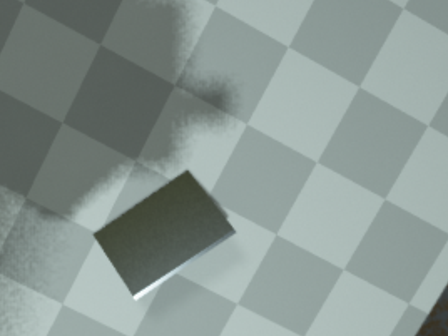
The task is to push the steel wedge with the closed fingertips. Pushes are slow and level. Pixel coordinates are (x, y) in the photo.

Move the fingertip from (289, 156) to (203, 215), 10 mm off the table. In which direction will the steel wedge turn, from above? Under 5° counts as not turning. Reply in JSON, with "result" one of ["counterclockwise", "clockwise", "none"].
{"result": "none"}
